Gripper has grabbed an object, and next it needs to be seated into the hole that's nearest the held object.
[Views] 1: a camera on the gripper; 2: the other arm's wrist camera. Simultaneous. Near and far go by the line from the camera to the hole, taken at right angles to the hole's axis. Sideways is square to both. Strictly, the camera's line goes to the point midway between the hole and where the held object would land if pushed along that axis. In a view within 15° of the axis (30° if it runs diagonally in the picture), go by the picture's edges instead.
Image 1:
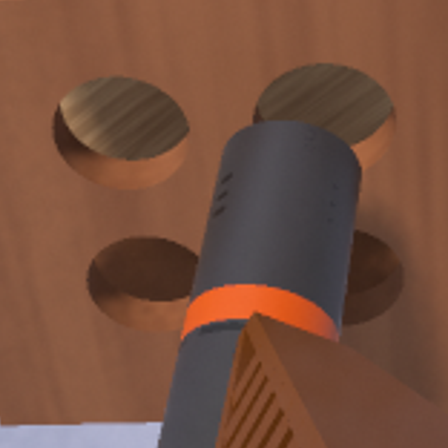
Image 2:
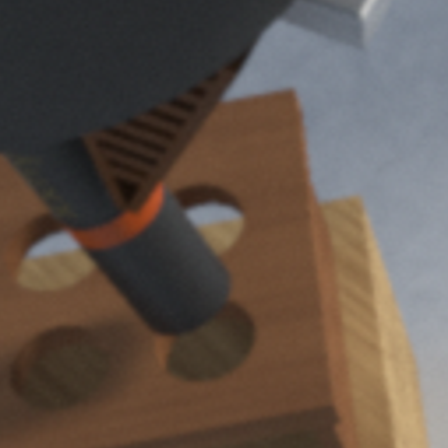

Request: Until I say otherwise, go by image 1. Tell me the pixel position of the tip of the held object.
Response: (291, 164)
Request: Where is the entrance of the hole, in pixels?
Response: (324, 123)
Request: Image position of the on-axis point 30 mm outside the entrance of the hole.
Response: (320, 321)
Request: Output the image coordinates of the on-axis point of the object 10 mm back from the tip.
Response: (277, 242)
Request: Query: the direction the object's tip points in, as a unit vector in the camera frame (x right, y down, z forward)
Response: [0.19, -0.77, 0.61]
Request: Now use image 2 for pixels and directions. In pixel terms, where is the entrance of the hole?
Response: (205, 339)
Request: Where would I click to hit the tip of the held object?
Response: (188, 298)
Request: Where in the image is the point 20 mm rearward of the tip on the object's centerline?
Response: (116, 208)
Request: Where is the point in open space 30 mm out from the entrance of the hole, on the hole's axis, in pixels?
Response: (143, 215)
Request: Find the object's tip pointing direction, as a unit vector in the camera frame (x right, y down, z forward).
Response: [0.30, 0.52, 0.80]
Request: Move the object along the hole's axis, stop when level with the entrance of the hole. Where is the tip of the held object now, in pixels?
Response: (199, 322)
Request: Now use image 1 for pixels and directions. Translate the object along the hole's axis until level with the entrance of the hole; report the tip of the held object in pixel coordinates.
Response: (293, 129)
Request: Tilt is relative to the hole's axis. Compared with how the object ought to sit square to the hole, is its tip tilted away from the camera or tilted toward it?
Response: Toward it
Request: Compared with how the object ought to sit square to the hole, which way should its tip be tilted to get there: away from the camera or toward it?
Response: Away from the camera
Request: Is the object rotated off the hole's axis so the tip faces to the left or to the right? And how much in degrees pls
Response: 6 deg right
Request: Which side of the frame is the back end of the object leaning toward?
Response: Left
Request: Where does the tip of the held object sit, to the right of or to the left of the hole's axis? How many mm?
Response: 3.2 mm left
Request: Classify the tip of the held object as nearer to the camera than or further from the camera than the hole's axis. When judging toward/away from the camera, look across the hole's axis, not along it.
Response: Further
